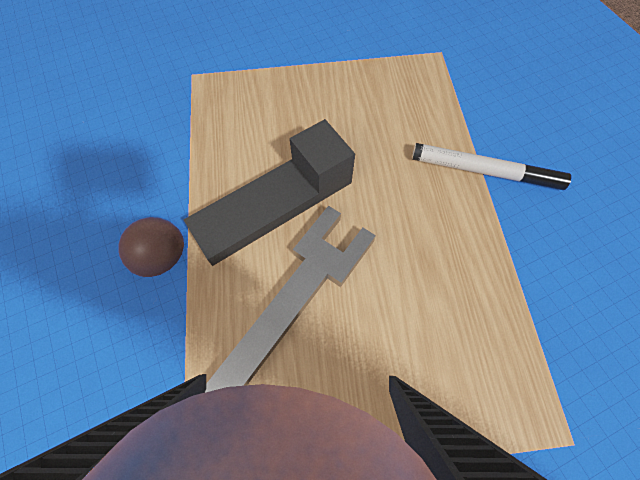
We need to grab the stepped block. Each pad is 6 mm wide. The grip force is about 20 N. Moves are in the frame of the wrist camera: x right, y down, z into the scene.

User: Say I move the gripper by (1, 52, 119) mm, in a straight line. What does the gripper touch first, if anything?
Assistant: Nothing

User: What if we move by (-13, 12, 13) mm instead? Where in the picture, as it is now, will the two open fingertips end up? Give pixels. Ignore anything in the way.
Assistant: (186, 397) and (354, 398)

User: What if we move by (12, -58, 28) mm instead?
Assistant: (248, 237) and (403, 237)
